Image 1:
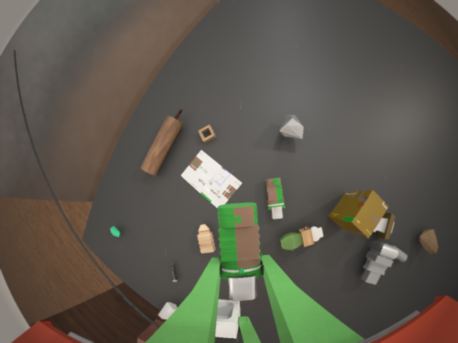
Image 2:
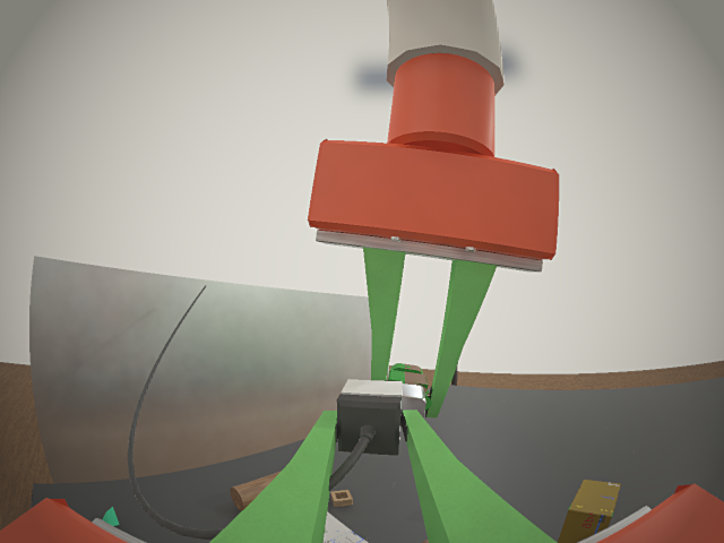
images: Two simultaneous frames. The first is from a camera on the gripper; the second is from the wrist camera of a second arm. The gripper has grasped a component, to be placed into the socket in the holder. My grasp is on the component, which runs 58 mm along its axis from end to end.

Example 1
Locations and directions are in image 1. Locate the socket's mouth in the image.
(219, 309)
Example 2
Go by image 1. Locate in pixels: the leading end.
(242, 293)
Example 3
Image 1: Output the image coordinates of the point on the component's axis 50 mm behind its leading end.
(237, 219)
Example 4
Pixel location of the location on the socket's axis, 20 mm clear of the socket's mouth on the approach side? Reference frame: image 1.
(216, 285)
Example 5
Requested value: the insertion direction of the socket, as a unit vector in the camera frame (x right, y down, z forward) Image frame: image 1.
[0.06, 1.00, 0.00]
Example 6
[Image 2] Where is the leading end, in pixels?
(407, 412)
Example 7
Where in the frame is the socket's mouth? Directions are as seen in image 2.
(374, 404)
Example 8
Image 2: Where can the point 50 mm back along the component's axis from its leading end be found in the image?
(406, 379)
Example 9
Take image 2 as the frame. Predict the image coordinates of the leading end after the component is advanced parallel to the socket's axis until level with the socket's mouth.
(406, 420)
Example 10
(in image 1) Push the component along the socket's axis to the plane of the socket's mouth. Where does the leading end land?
(243, 303)
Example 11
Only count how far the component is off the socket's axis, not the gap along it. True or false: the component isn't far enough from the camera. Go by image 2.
False
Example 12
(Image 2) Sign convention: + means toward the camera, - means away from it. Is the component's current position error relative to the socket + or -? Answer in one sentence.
The error is -.
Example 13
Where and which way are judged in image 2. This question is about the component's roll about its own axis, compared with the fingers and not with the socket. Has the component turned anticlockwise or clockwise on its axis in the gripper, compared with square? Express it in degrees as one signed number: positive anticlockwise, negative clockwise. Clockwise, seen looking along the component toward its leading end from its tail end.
0
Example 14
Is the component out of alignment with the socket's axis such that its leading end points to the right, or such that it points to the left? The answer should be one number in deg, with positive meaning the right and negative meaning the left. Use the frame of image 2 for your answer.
1
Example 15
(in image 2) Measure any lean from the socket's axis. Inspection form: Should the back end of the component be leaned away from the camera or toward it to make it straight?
The back end should be leaned 2° toward the camera.
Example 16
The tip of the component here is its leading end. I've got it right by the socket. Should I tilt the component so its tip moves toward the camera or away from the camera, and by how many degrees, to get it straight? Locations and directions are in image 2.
Tip away from the camera, 2°
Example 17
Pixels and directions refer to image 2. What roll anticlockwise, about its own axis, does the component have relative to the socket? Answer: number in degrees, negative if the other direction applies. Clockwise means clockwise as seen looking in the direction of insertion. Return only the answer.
8
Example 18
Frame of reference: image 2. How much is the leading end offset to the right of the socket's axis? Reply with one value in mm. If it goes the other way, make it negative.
15
